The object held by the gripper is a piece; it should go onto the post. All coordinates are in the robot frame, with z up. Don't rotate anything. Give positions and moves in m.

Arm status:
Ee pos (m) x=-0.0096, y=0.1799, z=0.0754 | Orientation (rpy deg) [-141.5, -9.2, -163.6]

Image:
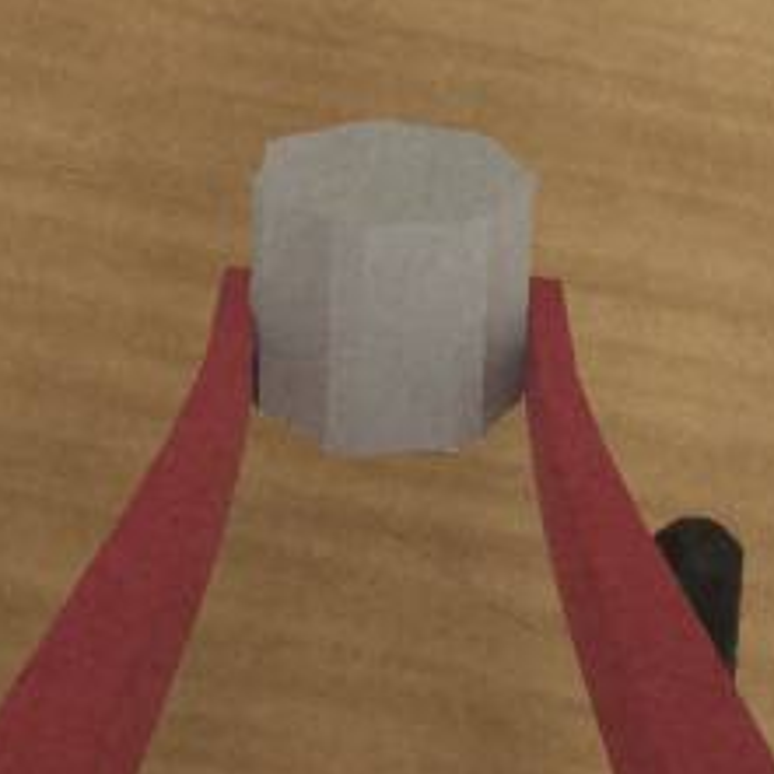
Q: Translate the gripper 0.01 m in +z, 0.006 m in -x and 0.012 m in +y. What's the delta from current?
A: x=-0.0060, y=0.0120, z=0.0100

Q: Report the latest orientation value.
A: [-141.5, -9.2, -163.6]
